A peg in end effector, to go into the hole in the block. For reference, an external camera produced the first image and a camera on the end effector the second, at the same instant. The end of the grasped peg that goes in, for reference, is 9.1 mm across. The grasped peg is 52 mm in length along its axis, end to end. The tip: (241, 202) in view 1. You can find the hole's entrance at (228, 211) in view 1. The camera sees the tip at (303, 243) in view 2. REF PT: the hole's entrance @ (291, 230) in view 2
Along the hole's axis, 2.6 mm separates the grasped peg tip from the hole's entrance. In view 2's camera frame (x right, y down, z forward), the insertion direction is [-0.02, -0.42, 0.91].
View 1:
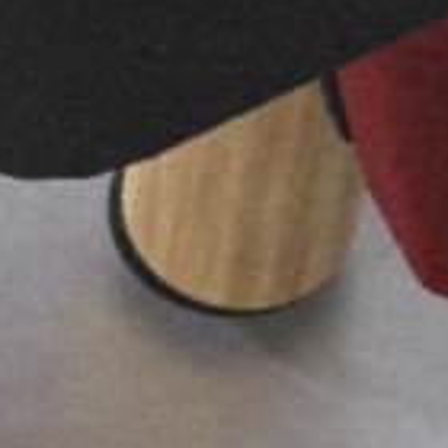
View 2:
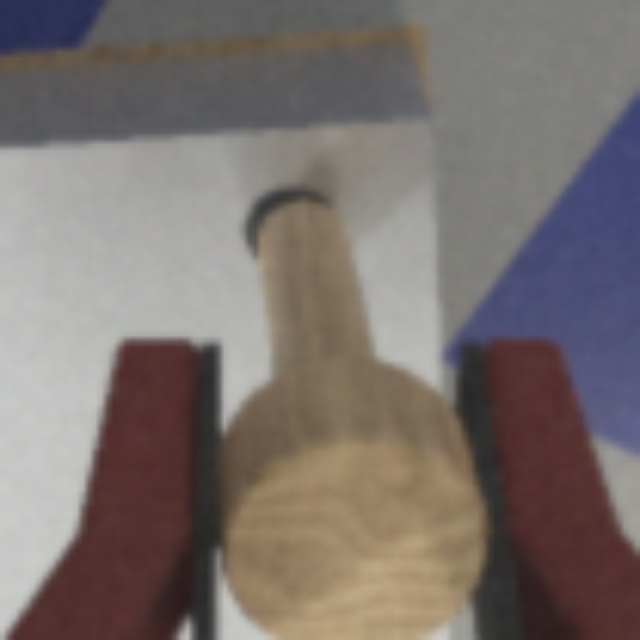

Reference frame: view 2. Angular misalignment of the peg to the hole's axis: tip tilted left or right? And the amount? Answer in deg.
left, 2°

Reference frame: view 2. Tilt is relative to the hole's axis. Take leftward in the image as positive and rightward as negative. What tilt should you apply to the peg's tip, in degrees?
-2°

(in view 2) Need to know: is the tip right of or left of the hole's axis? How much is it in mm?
right, 1.1 mm

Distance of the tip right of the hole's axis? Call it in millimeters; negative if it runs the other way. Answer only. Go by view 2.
+1.1

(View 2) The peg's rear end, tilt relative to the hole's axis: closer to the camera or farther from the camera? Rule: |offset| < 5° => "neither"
neither
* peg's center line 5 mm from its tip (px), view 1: (253, 140)
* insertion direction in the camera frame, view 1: [-0.11, 0.52, 0.85]
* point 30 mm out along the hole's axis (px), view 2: (300, 372)
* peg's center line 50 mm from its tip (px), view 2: (353, 535)
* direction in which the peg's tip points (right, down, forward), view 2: [-0.06, -0.44, 0.89]
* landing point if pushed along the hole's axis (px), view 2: (303, 233)
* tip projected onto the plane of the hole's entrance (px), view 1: (234, 237)

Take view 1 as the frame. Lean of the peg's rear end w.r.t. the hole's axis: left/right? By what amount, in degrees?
0°
